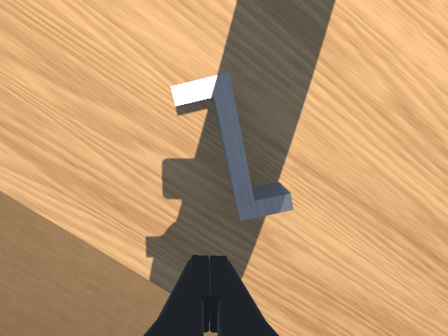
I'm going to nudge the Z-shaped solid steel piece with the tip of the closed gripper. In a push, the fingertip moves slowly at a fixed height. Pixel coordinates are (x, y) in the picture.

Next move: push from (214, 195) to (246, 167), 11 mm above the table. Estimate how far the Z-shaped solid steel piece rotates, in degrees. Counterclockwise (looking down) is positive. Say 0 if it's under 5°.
24
